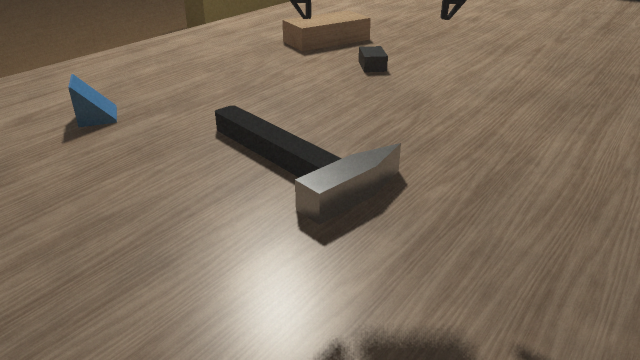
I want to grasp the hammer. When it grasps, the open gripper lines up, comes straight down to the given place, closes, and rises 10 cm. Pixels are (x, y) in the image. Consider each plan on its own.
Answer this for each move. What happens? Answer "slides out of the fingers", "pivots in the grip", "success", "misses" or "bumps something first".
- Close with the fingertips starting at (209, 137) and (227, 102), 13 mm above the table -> slides out of the fingers
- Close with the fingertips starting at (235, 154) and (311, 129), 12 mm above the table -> pivots in the grip
